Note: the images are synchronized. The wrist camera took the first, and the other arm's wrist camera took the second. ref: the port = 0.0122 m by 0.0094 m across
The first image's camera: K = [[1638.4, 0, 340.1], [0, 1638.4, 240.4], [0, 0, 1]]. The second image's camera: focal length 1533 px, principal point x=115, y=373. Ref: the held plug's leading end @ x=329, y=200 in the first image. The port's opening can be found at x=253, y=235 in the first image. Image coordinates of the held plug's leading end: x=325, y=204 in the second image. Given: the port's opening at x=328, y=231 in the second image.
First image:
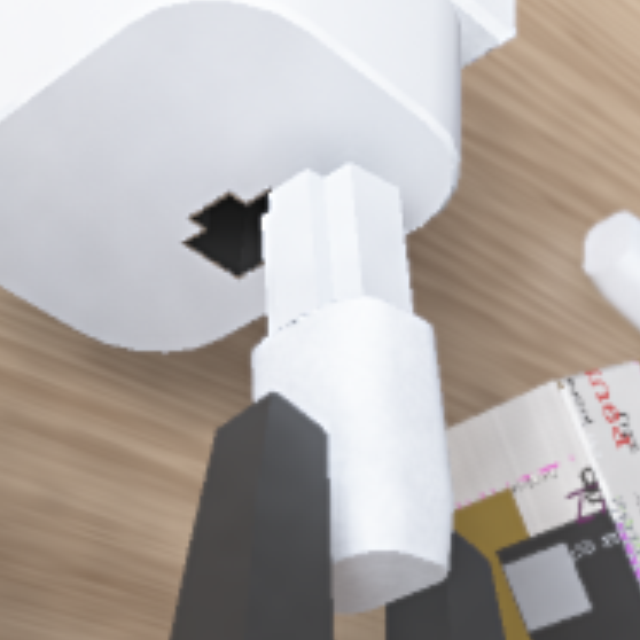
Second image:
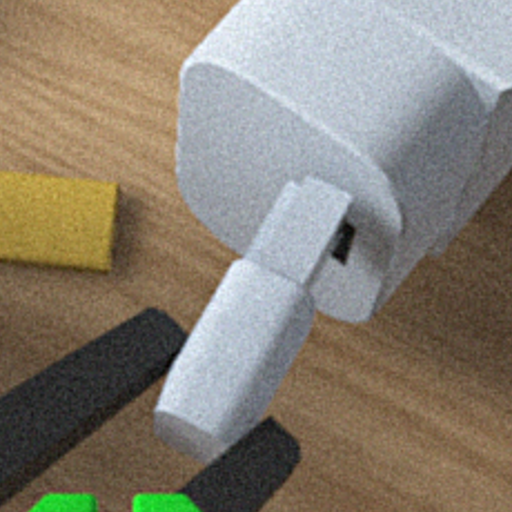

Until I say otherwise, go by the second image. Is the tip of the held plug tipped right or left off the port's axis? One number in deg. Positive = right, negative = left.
-10
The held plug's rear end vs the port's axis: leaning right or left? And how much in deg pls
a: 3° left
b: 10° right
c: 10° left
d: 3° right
b
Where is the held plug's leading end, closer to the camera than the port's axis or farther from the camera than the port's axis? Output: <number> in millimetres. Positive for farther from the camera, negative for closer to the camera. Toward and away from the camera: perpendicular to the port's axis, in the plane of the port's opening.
-11
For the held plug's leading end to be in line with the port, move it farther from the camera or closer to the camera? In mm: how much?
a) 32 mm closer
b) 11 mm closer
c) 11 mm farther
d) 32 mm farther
c
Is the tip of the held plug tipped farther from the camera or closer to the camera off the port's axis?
Farther
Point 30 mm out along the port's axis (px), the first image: x=223, y=500
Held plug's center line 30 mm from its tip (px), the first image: x=355, y=495
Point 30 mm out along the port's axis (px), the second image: x=196, y=389
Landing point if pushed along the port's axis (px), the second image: x=335, y=192
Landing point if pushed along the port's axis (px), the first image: x=330, y=182
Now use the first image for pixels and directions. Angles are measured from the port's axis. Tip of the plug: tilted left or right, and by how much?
Left by 8°
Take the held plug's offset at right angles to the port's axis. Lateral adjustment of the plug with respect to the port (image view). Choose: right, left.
Left
